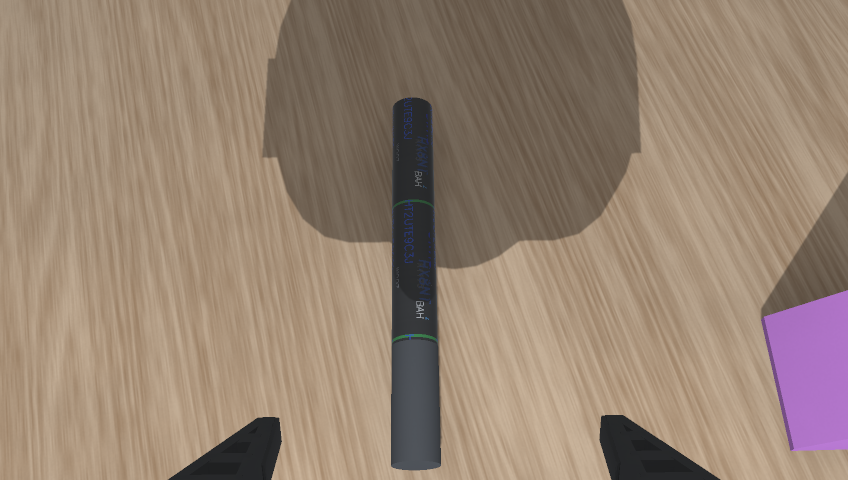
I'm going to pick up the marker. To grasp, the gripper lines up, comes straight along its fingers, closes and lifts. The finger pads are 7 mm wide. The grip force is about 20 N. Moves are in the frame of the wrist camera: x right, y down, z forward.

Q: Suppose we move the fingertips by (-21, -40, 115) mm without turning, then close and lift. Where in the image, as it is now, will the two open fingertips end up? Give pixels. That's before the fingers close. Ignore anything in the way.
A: (279, 245) and (472, 243)

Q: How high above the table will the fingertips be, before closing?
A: 8 mm

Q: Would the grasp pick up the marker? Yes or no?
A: Yes
